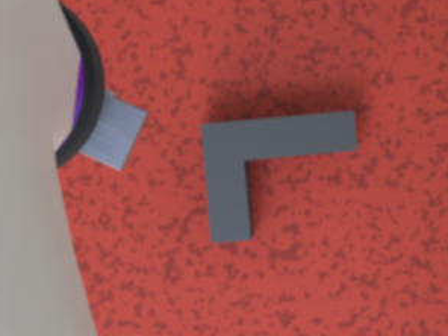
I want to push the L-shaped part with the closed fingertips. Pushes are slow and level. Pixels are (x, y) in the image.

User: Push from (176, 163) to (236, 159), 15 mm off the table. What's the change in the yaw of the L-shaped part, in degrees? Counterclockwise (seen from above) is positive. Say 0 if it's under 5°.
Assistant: 0
